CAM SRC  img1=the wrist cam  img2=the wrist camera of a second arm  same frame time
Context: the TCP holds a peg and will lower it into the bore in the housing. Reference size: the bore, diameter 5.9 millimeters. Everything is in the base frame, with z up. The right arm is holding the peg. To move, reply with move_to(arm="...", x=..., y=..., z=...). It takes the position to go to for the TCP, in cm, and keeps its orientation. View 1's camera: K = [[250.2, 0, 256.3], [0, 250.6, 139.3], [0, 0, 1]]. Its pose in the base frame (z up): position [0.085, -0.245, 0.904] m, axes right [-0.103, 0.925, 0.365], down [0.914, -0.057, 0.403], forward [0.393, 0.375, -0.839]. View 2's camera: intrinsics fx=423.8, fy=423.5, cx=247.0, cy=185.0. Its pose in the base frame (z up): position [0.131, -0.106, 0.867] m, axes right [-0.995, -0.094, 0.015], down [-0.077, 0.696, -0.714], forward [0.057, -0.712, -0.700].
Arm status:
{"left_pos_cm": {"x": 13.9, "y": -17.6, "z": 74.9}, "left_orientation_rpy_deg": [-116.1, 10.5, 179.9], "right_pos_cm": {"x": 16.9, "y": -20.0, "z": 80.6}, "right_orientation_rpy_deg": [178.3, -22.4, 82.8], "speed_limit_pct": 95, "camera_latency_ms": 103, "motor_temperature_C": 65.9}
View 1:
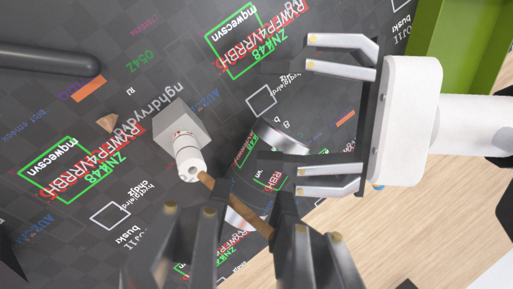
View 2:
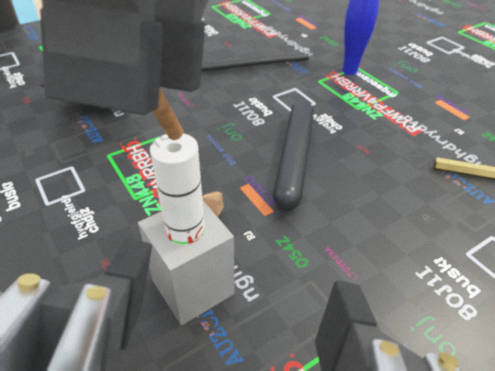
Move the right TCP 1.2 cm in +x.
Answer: move_to(arm="right", x=18.1, y=-20.0, z=80.6)

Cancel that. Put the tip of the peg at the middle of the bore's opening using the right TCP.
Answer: move_to(arm="right", x=17.1, y=-20.3, z=79.7)

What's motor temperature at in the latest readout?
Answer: 65.9 C
